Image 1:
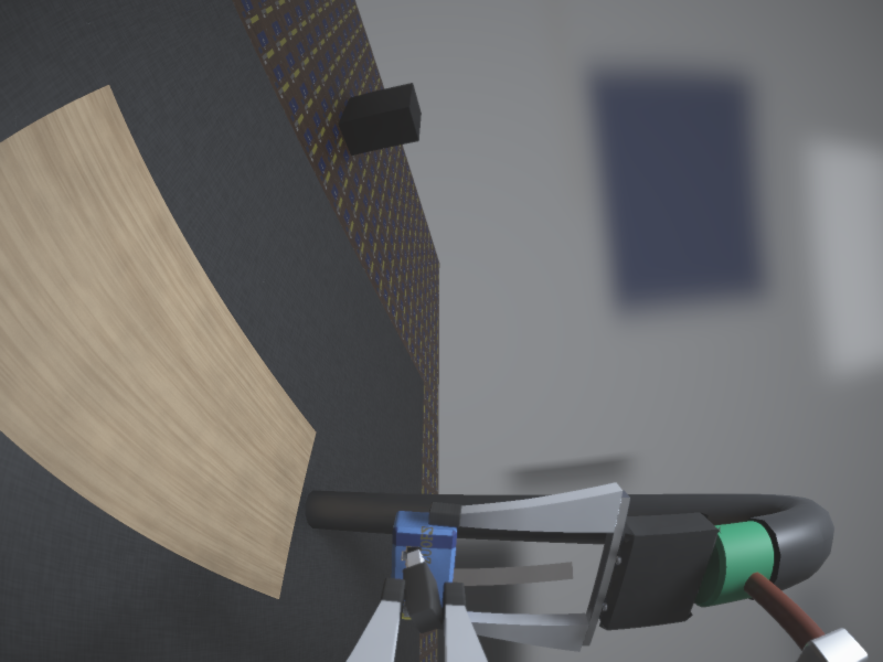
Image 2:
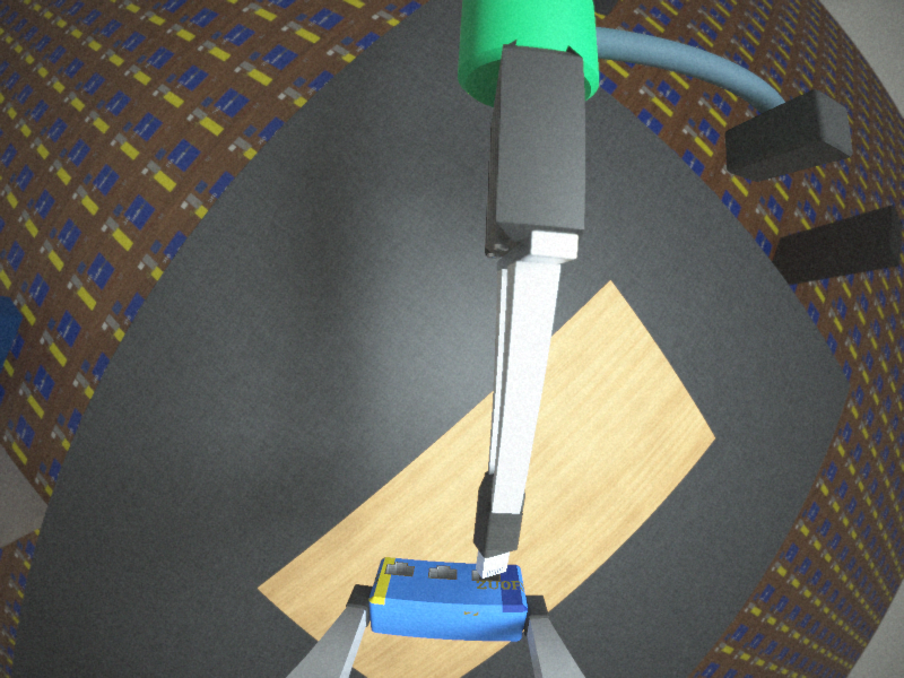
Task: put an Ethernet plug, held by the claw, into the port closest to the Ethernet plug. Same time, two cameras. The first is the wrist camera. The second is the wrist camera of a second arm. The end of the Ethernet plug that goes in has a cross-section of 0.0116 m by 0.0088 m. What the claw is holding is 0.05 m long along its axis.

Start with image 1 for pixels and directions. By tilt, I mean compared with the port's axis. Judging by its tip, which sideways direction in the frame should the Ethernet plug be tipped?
Right
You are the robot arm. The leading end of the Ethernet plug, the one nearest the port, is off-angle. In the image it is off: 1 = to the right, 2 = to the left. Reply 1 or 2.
2
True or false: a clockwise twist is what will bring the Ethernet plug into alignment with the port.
True
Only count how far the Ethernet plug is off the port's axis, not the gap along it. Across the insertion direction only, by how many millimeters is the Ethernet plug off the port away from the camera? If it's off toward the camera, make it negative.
-1.6 mm
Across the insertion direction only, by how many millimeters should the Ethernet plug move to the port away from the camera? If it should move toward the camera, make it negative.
+1.6 mm
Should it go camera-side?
No.
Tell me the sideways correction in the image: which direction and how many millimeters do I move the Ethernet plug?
Left, 2.4 mm
